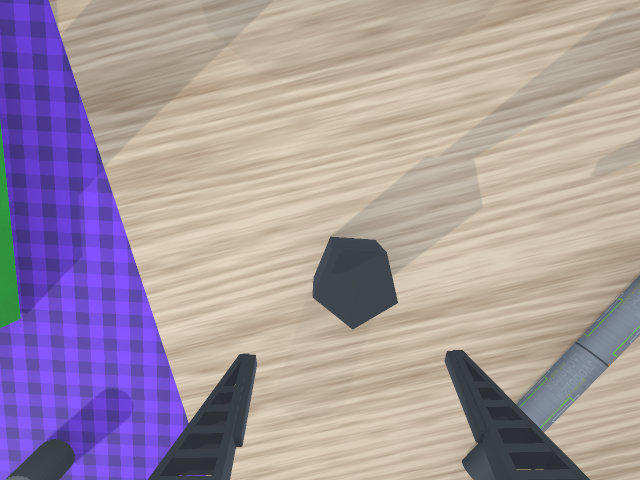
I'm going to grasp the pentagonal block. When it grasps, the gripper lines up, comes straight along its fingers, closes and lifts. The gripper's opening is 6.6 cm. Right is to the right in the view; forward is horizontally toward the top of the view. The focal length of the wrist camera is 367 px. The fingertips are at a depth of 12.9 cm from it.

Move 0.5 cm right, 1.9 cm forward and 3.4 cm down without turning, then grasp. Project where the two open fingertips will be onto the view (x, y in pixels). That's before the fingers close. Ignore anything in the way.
(280, 279) and (432, 276)

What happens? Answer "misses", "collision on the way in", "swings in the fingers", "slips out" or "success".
success
